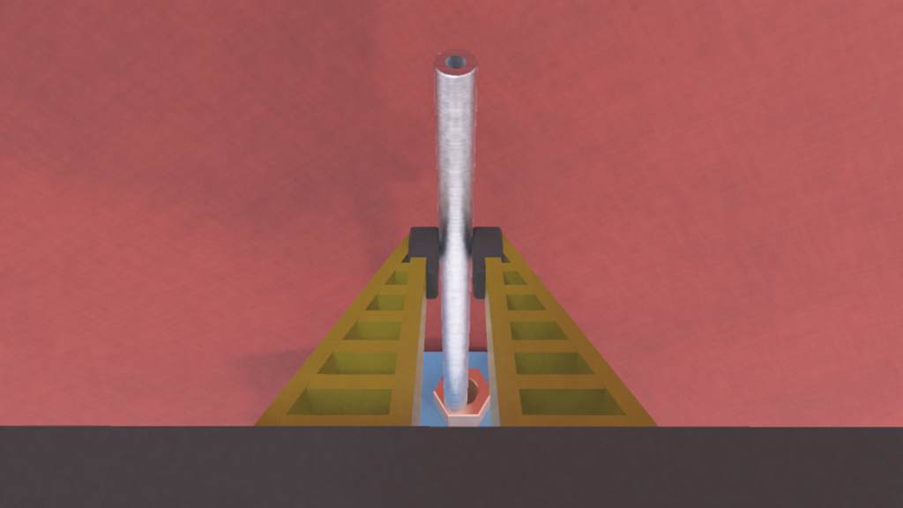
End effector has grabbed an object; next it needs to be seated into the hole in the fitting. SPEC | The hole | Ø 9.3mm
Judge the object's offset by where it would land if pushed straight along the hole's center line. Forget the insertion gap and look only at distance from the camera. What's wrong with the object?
Too close to the camera.
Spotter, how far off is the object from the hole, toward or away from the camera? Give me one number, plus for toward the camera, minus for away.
+3.6 mm
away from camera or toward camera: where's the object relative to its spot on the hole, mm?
toward camera, 3.6 mm
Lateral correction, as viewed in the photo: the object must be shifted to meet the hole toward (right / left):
Right
